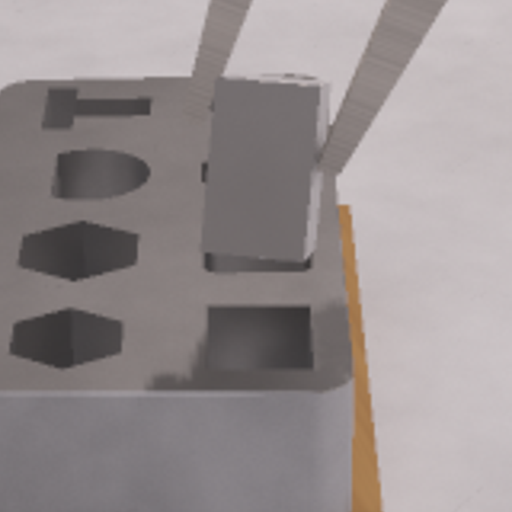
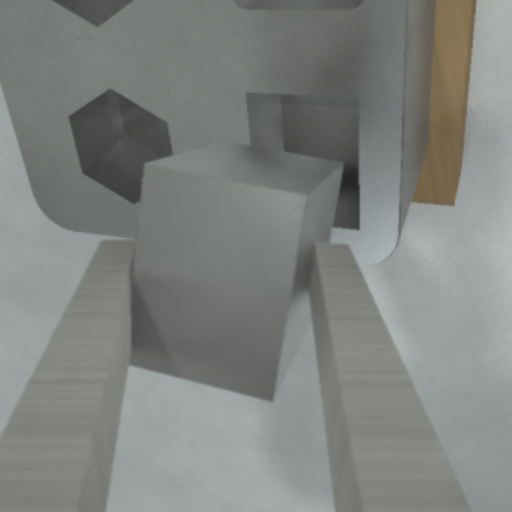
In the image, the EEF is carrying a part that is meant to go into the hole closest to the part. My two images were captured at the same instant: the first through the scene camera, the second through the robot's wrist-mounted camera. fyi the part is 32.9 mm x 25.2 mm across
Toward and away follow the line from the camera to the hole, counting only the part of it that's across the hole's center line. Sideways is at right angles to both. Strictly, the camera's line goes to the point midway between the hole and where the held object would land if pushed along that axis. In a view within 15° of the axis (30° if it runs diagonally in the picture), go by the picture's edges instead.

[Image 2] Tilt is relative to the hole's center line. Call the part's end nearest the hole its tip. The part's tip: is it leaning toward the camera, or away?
away
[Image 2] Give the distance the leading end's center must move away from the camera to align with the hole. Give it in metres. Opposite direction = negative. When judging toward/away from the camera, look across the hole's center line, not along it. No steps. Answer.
-0.002
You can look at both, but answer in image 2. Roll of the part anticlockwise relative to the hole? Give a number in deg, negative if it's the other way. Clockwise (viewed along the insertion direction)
-8
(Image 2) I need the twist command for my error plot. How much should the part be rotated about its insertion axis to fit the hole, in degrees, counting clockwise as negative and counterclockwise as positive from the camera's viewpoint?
8°
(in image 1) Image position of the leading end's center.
[258, 250]
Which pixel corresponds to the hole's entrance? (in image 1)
[258, 336]
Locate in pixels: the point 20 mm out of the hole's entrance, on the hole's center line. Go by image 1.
[258, 267]
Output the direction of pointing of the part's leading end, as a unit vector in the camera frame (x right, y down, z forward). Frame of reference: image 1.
[-0.07, 0.99, 0.15]
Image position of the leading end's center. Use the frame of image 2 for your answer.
[271, 228]
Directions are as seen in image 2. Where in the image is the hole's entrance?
[304, 163]
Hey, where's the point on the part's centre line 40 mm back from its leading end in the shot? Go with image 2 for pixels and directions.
[214, 280]
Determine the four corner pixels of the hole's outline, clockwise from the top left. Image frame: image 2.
[245, 92], [359, 97], [359, 230], [257, 219]
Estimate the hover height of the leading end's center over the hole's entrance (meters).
0.026 m
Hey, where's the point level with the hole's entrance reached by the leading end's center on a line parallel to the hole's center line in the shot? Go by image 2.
[304, 172]
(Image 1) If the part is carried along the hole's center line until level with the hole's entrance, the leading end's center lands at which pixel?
[259, 341]
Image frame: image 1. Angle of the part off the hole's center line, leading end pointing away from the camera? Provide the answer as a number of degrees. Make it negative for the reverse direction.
-20
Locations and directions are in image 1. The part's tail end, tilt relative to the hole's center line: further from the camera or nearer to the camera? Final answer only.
further
